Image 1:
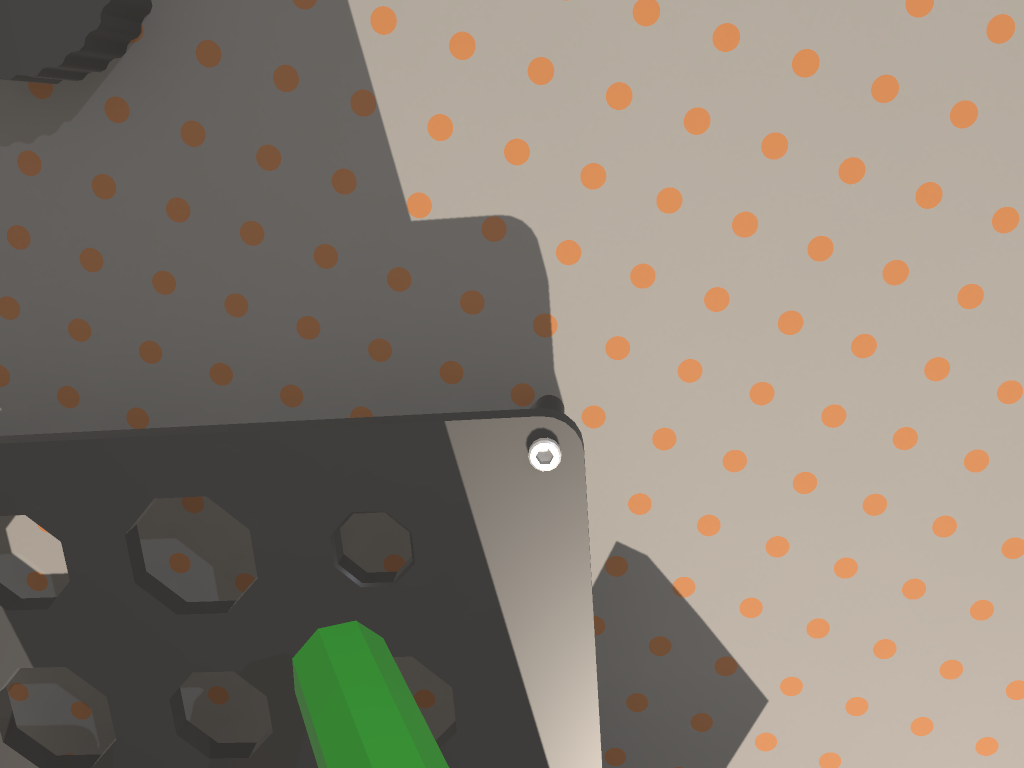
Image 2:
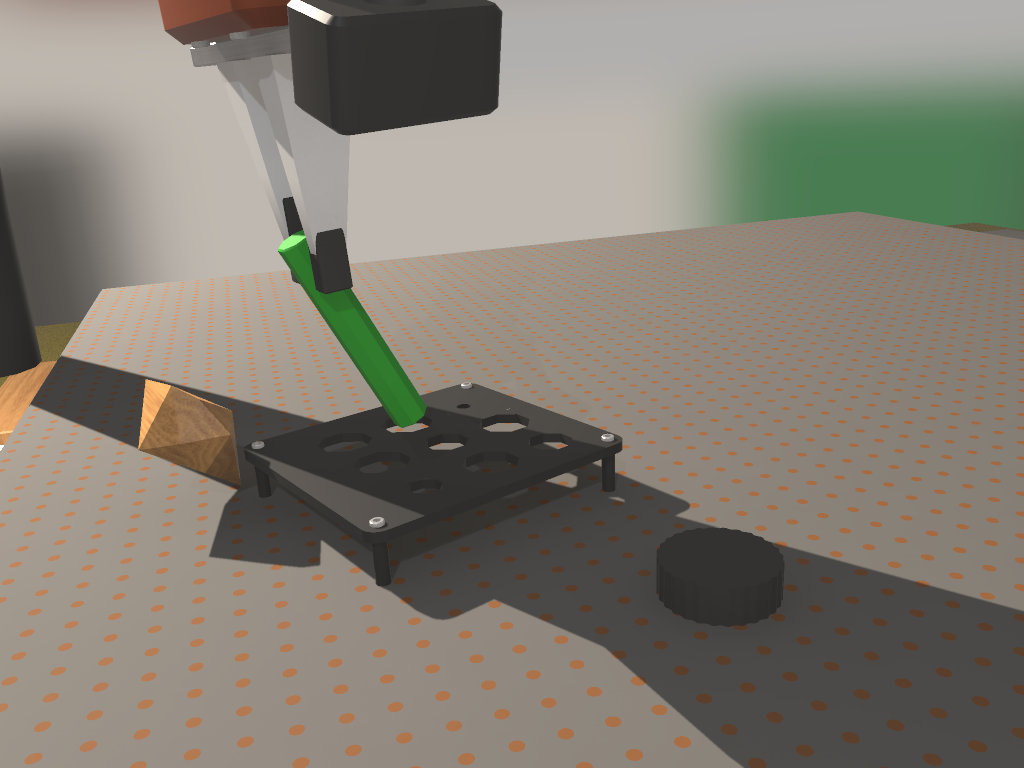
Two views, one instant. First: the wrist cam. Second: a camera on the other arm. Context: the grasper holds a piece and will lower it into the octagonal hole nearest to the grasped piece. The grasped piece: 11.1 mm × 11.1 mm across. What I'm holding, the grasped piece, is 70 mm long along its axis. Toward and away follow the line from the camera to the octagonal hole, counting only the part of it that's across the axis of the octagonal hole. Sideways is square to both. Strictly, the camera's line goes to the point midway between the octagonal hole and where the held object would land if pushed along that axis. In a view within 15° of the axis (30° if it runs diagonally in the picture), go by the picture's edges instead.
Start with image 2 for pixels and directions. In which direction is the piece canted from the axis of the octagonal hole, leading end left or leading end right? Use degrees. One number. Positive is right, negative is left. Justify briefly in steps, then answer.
Leading end at (411, 416)
50 mm back along its center line: (331, 294)
If it were straight, that would be at (397, 265)
The difference has a component of 67.9 px left
At about 3.3 px/mm, that's 67.9 / 3.3 = 20.6 mm
Its tail end leans asin(20.6 / 50) = 24° that way, so its leading end points right
So: 24
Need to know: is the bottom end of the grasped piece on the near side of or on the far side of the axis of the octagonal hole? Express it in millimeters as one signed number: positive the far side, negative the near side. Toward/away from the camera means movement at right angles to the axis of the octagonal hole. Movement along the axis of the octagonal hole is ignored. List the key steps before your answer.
Image 2: leading end at (411, 416), octagonal hole at (424, 485)
Image 1: leading end at (338, 662), octagonal hole at (372, 549)
Let g be the gap along the axis, d the offset away from image 2's camera, and s the offset to the right in image 2
s ≈ -2.3 mm
In image 2 it looks 22.9 mm out along the axis: 0.91 g + 0.41 d = 22.9
In image 1 it looks 13.9 mm out along the axis: 0.49 g + 0.87 d - 0.01 s = 13.9
Solving: g = 24.1 mm, d = 2.4 mm
So: 2.4
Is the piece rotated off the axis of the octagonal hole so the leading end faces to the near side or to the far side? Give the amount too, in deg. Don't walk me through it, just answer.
Far side, 12°
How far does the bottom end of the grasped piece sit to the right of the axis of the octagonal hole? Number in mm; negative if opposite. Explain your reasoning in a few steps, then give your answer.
Leading end at (411, 416), octagonal hole at (424, 485)
Gap along the axis ≈ 24.0 mm
Pushed straight in, it lands at (417, 483)
Its miss has a component of 6.8 px left
Scale that way ≈ 2.99 px/mm
Offset = 6.8 / 2.99 = 2.3 mm
So: -2.3
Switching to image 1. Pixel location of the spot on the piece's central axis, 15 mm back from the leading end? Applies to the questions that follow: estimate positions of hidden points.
(369, 737)
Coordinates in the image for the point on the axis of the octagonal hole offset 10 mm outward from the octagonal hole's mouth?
(356, 582)
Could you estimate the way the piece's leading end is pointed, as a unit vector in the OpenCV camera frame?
[-0.40, -0.26, 0.88]
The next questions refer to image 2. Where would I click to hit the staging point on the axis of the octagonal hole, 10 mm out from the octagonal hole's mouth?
(422, 457)
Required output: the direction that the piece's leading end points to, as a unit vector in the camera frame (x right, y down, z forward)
[0.43, 0.75, 0.51]
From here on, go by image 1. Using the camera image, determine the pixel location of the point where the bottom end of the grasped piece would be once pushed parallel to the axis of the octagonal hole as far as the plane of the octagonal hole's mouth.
(380, 569)
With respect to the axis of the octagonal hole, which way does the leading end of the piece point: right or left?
Left
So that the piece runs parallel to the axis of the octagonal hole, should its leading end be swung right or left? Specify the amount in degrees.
Right, 25°
